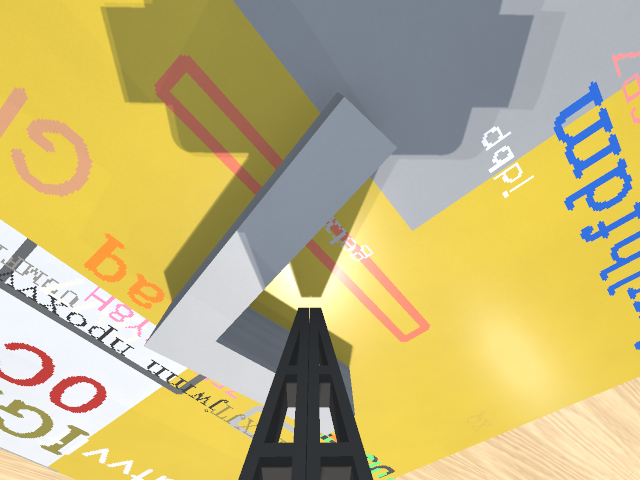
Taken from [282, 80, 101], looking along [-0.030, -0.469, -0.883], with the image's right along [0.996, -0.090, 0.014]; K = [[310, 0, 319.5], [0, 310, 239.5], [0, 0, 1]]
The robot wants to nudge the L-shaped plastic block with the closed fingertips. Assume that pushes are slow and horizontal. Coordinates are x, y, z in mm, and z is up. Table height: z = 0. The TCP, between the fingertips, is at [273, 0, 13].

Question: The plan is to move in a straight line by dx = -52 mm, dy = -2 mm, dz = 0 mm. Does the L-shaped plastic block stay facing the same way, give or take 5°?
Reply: No

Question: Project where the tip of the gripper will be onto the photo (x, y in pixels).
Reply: [174, 336]

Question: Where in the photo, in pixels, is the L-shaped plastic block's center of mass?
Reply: [267, 299]
